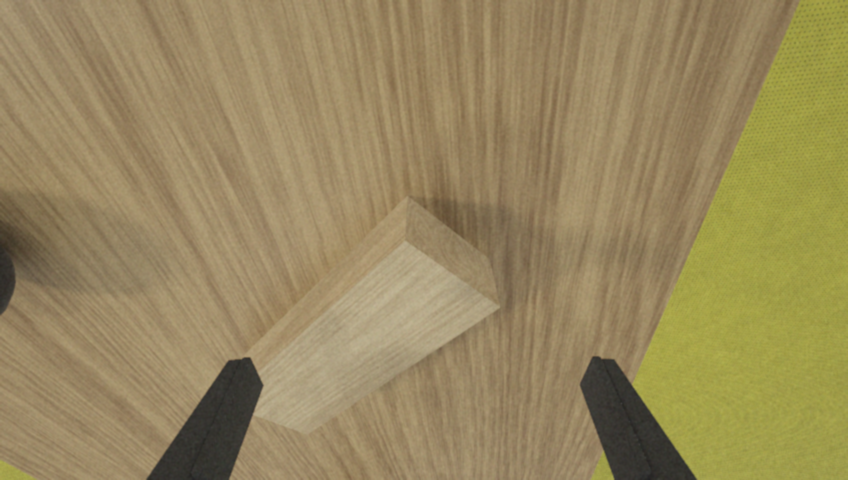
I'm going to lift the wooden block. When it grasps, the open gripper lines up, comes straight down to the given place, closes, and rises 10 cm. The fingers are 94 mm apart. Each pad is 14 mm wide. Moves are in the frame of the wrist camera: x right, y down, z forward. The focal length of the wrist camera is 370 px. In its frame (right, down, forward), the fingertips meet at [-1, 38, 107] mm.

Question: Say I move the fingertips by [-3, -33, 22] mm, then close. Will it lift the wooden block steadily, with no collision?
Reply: No.

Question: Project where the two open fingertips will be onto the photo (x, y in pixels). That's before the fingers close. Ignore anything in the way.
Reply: [279, 254] and [549, 254]

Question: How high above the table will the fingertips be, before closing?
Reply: 38 mm

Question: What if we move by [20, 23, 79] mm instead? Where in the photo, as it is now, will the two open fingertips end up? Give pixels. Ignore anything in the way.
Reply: [367, 361] and [555, 360]

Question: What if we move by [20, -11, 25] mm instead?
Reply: [345, 313] and [609, 313]

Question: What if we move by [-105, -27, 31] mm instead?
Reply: [11, 269] and [265, 269]

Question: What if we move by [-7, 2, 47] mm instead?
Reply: [292, 336] and [519, 335]
